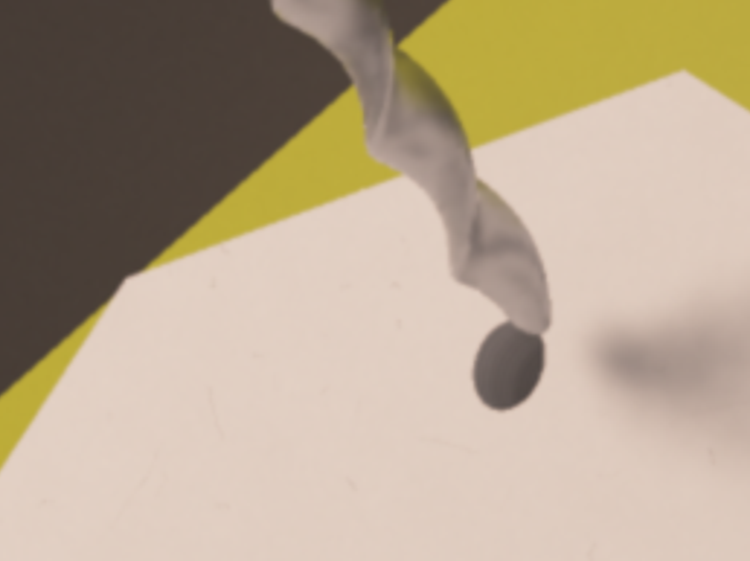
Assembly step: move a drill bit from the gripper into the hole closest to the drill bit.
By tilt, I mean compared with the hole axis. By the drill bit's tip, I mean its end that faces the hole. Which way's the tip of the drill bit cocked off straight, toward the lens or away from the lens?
Away
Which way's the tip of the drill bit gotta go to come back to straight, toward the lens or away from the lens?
Toward
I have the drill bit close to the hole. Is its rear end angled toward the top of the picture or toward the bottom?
Top
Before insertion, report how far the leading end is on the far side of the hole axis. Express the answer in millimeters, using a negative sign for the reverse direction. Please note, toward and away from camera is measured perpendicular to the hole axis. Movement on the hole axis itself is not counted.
-4.0
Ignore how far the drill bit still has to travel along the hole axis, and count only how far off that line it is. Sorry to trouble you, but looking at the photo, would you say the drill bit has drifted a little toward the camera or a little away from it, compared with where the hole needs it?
toward
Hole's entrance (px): (508, 364)
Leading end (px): (520, 303)
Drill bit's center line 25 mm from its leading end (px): (344, 25)
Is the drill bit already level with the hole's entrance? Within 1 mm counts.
No
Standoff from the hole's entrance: 5.4 mm
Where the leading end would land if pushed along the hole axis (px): (583, 337)
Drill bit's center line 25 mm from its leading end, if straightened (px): (182, 116)
